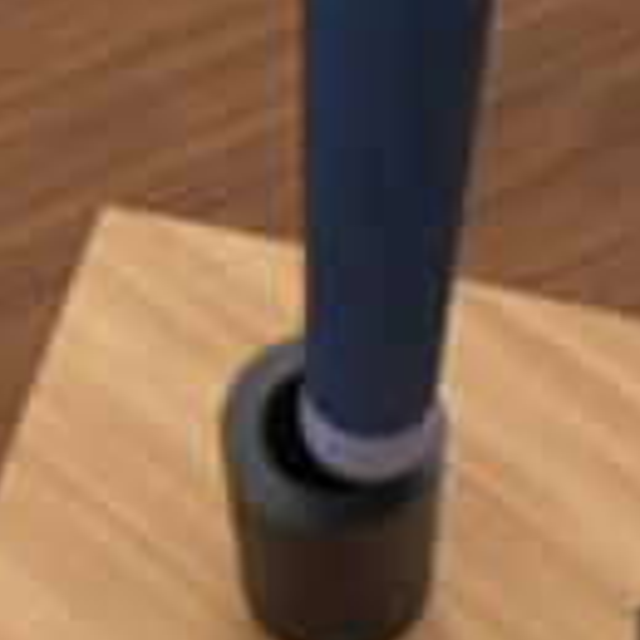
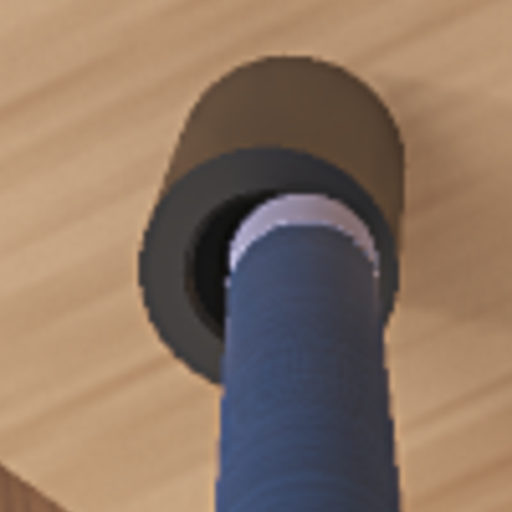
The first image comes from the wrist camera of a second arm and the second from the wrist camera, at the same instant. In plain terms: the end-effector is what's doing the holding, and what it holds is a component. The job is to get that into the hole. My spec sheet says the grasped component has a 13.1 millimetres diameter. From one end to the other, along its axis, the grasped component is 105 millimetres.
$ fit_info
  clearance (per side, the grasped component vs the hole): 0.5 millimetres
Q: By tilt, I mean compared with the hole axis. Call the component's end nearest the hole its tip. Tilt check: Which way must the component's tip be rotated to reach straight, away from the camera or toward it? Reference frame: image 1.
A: The tip must be rotated 2.8° toward the camera.
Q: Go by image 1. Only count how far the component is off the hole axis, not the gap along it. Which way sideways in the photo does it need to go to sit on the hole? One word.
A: left
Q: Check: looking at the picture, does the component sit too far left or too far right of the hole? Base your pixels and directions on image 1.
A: Too far right
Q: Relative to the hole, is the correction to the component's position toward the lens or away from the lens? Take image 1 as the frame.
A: Away from the lens
